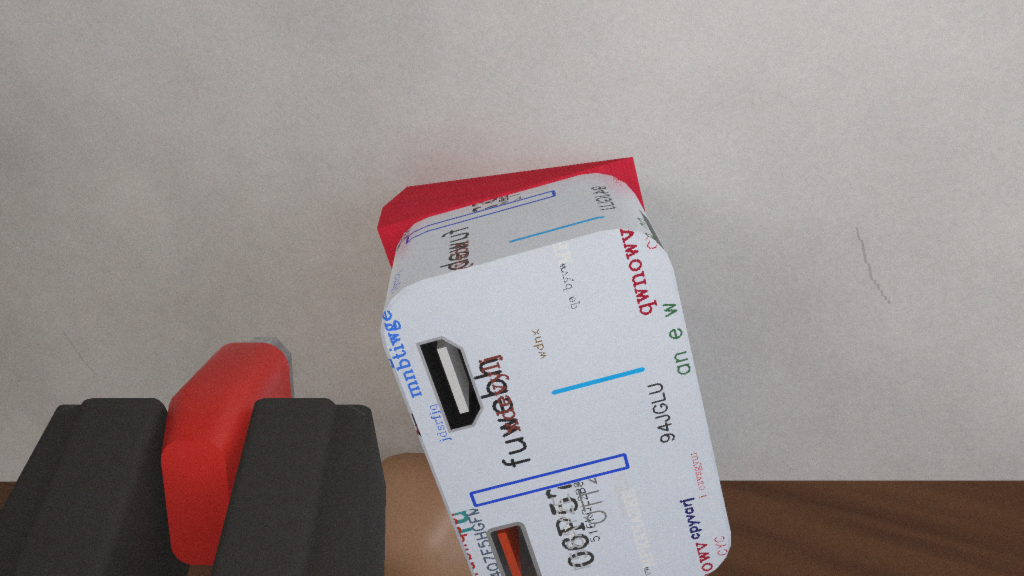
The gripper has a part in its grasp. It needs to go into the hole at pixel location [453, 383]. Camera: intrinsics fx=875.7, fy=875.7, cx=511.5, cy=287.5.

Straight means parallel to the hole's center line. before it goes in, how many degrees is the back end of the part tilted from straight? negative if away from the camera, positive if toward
+8°
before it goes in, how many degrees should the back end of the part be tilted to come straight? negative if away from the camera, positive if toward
-8°
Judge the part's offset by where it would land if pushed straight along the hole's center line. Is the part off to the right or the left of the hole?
It's off to the left.
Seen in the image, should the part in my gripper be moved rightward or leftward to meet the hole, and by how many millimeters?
Rightward, 22.8 mm
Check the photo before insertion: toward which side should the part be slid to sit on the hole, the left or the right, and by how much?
The right, 22.8 mm
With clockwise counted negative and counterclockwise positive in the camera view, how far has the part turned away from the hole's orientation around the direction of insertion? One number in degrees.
-16°
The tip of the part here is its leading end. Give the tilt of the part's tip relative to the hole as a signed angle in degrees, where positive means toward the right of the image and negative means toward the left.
+4°
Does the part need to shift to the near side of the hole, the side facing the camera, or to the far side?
far
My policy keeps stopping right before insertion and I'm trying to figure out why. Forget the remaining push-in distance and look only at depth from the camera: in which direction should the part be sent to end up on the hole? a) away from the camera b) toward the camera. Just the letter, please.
a
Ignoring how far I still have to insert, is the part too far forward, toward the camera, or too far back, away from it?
It's too far forward.
